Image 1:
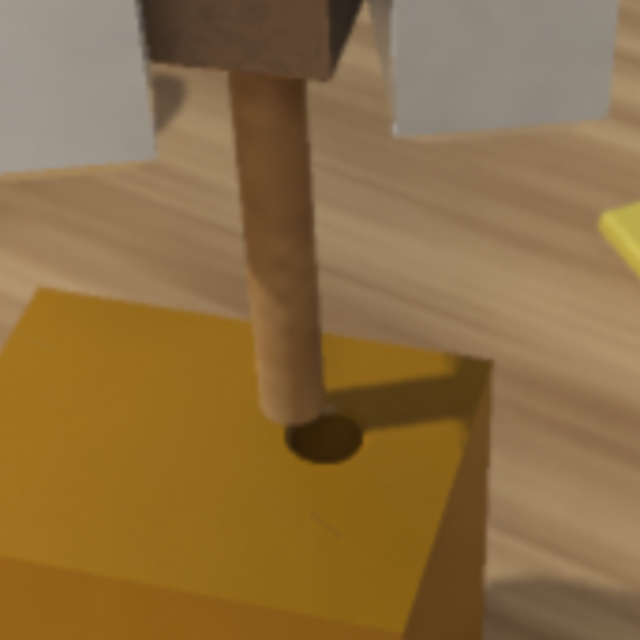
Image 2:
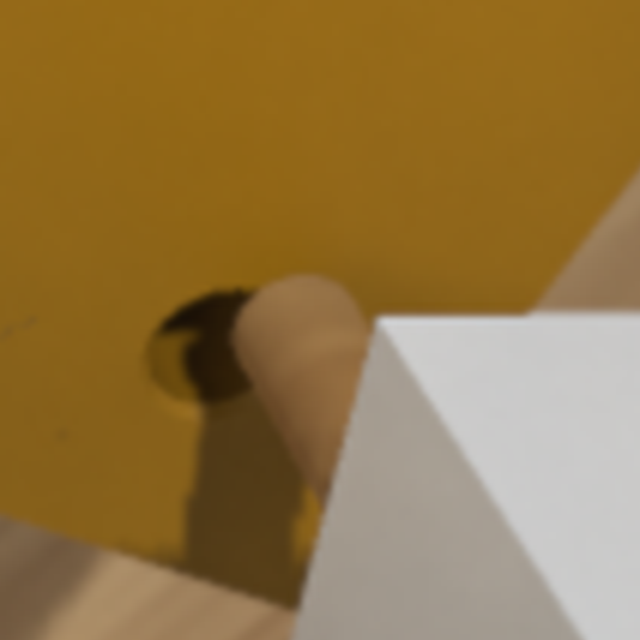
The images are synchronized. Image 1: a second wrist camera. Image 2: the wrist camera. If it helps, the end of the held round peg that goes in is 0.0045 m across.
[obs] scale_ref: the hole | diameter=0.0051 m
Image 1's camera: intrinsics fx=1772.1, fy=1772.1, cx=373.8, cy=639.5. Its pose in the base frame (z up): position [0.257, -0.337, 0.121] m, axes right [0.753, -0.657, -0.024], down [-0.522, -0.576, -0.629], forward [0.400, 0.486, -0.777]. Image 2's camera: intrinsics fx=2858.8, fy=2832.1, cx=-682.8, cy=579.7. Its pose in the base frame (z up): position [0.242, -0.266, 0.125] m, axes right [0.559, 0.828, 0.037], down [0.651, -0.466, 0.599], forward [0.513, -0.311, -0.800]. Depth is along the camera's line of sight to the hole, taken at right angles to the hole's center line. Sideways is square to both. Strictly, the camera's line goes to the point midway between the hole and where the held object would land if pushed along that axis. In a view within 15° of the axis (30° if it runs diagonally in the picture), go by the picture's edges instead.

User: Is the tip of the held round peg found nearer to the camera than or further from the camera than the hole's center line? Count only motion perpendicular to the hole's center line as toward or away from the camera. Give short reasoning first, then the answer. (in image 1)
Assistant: Image 1: tip at (293, 406), hole at (327, 434)
Image 2: tip at (291, 322), hole at (219, 355)
Let g be the gap along the axis, d the offset away from image 1's camera, and s the offset to the right in image 1
s ≈ -2.2 mm
In image 1 it looks 2.0 mm out along the axis: 0.72 g + 0.7 d + 0.01 s = 2.0
In image 2 it looks 2.8 mm across the axis (right is positive): 0.81 d - 0.59 s = 2.8
Solving: g = 1.0 mm, d = 1.9 mm
Answer: Further
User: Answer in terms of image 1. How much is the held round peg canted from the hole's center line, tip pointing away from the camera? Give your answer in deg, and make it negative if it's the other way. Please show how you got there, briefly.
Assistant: Tip at (293, 406)
30 mm back along its center line: (261, 15)
If it were straight, that would be at (261, 15)
The difference has a component of 0.0 px further from the camera
At about 9.85 px/mm, that's 0.0 / 9.85 = 0.0 mm
Its tail end leans asin(0.0 / 30) = 0° that way
Answer: 0
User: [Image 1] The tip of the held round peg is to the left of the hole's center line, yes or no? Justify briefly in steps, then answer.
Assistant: Tip at (293, 406), hole at (327, 434)
Gap along the axis ≈ 1.1 mm
Pushed straight in, it lands at (294, 417)
Its miss has a component of 31.6 px to the left
Scale that way ≈ 14.4 px/mm
Offset = 31.6 / 14.4 = 2.2 mm
Answer: Yes
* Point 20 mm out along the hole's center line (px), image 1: (312, 195)
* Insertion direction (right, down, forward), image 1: [0.02, 0.63, 0.78]
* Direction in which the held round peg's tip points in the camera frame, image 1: [0.02, 0.63, 0.78]
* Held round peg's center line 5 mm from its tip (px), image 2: (334, 395)
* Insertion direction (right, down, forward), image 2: [-0.04, -0.60, 0.80]
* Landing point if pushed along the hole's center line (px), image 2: (282, 307)
